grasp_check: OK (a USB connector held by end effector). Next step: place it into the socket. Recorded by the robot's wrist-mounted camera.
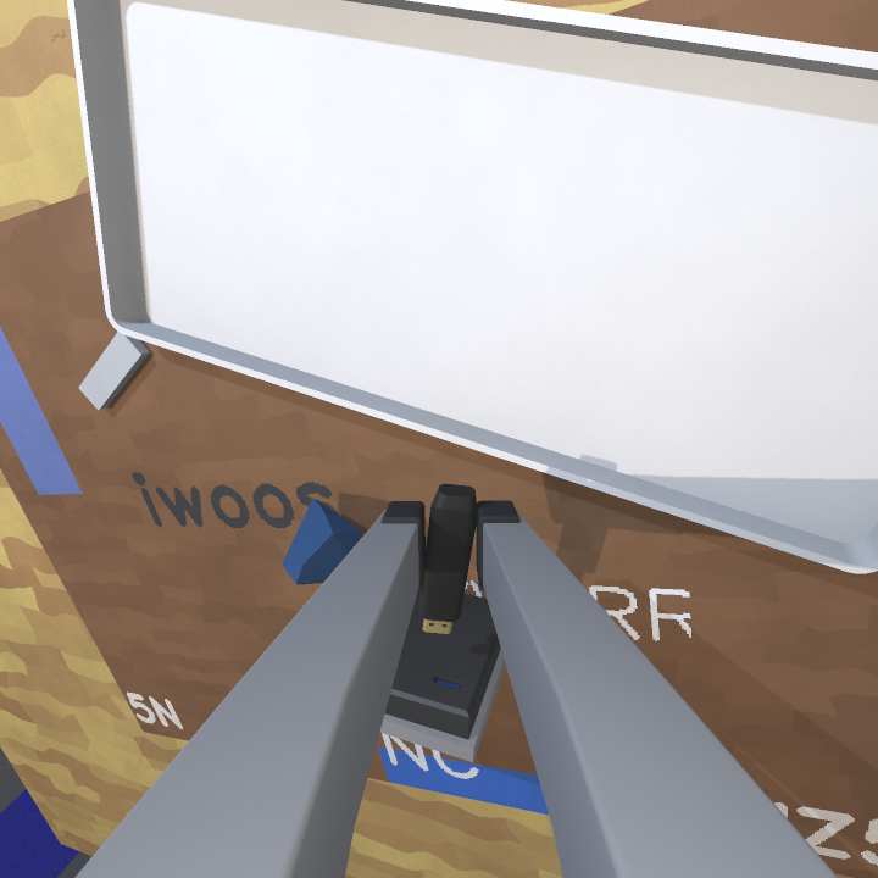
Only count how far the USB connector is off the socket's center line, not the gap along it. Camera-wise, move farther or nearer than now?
Nearer
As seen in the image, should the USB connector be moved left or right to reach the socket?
Right
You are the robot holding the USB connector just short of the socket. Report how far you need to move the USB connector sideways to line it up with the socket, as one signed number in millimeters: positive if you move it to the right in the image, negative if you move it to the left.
+3 mm
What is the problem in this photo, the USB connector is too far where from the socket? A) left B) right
A
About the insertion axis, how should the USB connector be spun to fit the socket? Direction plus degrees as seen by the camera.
CW 19°
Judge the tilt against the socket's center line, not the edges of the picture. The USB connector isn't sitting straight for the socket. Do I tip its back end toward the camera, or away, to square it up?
Away
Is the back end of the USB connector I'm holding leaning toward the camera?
Yes.
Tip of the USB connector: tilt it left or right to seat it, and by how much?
Right by 7°
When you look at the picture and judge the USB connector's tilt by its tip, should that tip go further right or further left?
The tip should go further right.
